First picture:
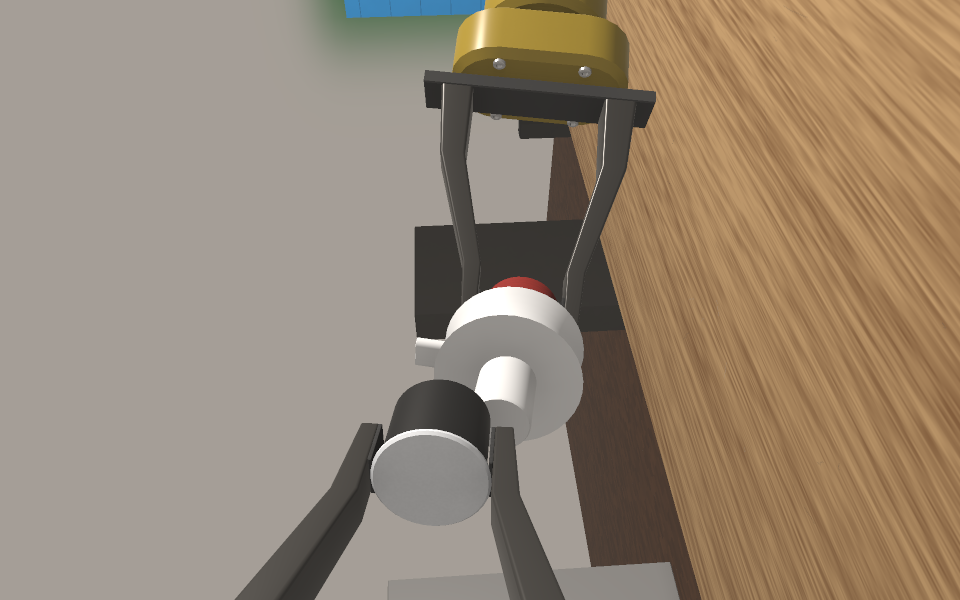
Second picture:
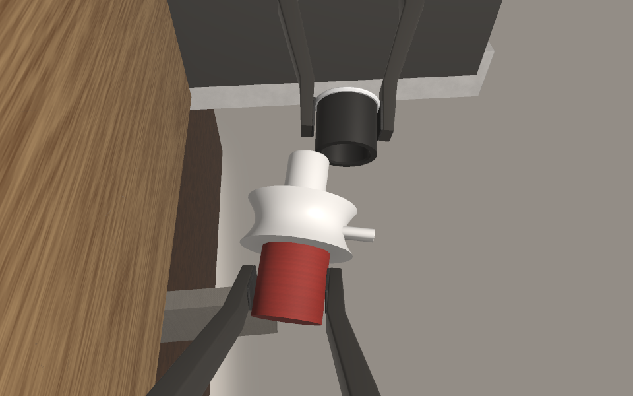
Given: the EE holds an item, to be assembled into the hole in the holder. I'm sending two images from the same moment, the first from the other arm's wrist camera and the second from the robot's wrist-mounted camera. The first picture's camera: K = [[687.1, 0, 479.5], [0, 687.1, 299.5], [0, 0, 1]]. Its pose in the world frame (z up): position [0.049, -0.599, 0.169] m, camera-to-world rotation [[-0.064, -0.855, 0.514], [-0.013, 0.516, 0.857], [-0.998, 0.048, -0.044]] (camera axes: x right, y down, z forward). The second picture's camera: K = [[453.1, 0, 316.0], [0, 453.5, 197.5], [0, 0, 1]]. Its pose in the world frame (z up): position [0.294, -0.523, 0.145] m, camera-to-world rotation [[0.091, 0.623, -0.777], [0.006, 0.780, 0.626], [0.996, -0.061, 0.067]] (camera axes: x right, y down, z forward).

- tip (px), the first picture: [499, 424]
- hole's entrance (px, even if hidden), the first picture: [441, 420]
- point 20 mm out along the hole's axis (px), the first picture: [448, 382]
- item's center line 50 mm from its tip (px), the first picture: [515, 339]
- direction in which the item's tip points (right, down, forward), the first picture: [-0.14, 0.45, -0.88]
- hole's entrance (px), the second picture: [345, 154]
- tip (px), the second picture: [309, 158]
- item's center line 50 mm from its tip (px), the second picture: [294, 266]
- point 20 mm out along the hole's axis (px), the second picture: [344, 196]
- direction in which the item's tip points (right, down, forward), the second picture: [0.12, -0.94, 0.33]
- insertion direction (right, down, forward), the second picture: [0.04, -0.95, 0.32]
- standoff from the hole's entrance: 1.9 mm
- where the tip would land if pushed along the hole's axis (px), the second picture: [309, 154]
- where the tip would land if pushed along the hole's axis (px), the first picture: [498, 428]

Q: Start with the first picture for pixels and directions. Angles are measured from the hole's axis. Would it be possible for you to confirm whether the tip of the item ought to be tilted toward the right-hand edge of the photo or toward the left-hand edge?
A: It ought to be tilted toward the right-hand edge.

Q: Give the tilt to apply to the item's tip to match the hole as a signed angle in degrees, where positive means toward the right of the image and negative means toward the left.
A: +5°

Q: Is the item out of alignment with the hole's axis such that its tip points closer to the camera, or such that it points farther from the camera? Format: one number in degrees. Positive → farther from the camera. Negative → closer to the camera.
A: 1

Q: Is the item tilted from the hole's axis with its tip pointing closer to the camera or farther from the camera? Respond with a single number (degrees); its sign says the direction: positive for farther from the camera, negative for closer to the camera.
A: 1

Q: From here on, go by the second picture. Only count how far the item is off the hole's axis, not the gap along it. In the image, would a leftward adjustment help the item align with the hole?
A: No

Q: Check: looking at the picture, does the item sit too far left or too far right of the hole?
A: Too far left
